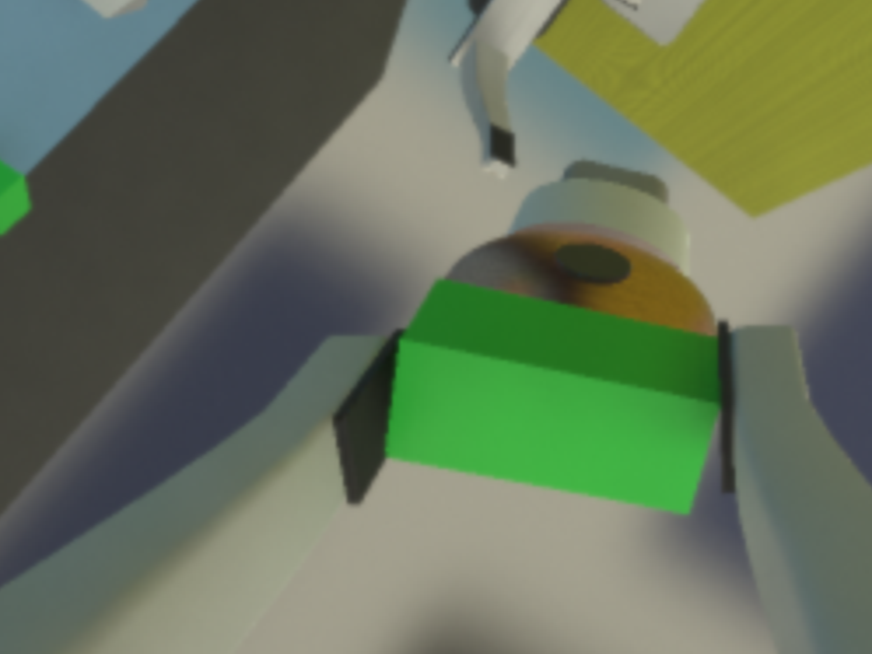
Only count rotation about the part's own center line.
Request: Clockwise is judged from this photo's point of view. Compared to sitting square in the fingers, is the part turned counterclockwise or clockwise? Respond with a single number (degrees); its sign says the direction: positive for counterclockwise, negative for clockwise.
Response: -15
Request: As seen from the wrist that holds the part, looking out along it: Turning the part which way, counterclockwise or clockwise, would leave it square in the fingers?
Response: counterclockwise
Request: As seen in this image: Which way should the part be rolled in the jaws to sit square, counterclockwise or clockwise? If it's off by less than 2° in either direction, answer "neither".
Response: counterclockwise
